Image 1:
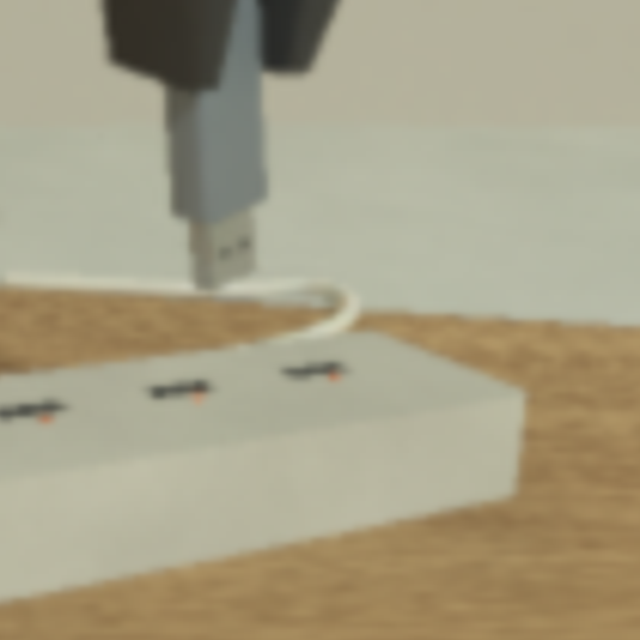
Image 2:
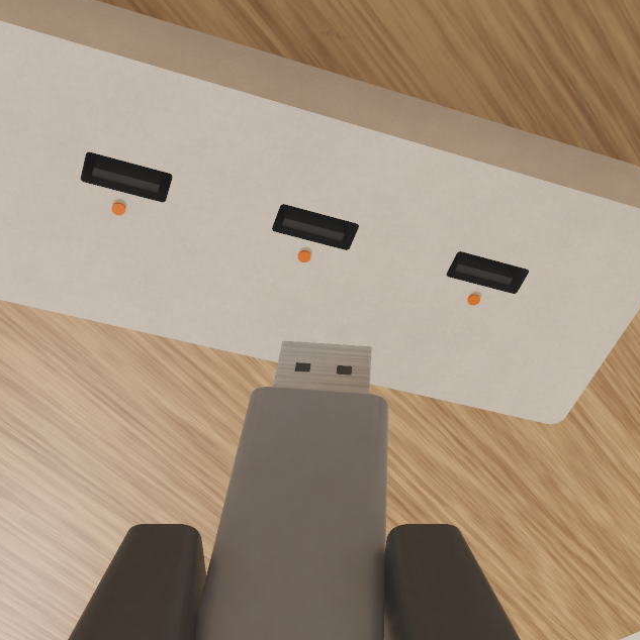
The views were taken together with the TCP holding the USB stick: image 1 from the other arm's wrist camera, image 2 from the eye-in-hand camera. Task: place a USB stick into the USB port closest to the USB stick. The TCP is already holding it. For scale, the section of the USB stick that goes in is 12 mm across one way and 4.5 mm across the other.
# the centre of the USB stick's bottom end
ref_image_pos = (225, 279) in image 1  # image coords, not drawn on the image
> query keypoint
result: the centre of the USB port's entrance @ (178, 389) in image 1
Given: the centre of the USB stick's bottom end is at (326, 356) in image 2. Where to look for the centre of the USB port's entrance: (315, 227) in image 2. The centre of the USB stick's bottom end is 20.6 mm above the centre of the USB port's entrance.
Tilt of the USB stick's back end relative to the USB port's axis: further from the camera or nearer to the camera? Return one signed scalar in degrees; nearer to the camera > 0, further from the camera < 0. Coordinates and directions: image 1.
+5
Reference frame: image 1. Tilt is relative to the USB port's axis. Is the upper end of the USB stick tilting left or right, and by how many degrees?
Left, 8 degrees
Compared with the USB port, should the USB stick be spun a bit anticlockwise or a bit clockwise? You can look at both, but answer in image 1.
clockwise
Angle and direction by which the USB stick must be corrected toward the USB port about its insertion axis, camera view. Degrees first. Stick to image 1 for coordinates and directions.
19° clockwise
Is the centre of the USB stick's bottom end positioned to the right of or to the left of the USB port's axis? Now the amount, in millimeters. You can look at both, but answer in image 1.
Right, 6 mm
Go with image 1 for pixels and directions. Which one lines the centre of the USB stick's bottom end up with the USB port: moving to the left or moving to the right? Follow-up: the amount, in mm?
Left, 6 mm
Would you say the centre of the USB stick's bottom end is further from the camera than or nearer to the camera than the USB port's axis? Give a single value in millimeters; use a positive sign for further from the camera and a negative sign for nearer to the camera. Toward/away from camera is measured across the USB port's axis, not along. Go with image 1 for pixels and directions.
-4
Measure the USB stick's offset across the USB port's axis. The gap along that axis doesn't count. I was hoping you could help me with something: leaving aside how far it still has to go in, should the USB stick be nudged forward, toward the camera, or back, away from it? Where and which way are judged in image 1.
back
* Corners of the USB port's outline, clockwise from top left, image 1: (139, 389), (201, 380), (218, 389), (155, 398)
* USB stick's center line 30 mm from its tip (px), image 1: (213, 100)
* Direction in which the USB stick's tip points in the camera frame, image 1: [0.03, 0.94, 0.34]
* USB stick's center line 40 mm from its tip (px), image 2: (293, 613)
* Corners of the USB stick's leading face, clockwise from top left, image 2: (282, 339), (372, 345), (370, 372), (282, 366)
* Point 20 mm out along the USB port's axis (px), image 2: (325, 307)
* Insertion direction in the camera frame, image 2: [-0.04, -0.54, 0.84]
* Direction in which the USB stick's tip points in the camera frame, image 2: [0.11, -0.49, 0.86]
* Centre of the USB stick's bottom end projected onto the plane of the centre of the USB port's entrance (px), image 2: (316, 270)
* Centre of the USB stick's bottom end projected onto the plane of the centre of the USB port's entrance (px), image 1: (217, 399)
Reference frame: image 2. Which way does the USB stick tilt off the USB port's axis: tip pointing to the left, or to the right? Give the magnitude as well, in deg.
Right, 8°
